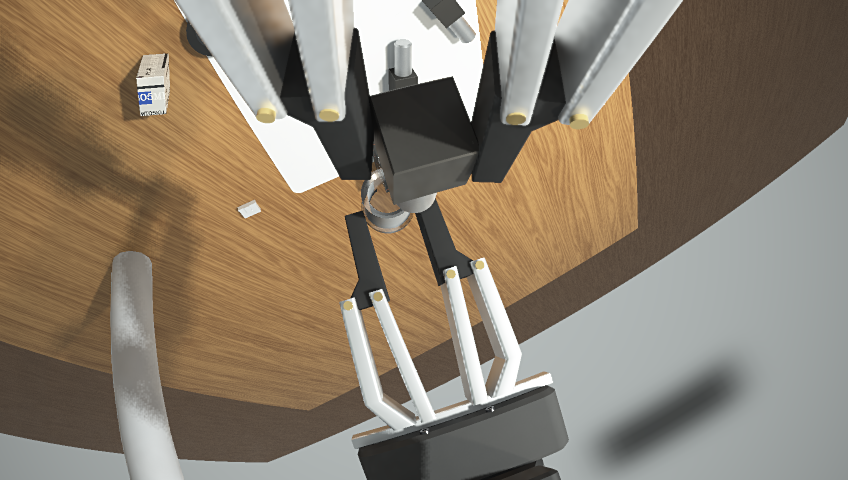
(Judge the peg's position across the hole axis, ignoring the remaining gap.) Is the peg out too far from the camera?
No
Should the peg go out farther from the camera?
Yes
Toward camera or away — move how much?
6.4 mm away from the camera.
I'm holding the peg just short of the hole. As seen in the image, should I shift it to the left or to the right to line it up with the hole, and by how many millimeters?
To the left, 11.9 mm
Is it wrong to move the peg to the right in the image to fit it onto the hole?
Yes
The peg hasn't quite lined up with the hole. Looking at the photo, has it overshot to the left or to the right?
It has overshot to the right.
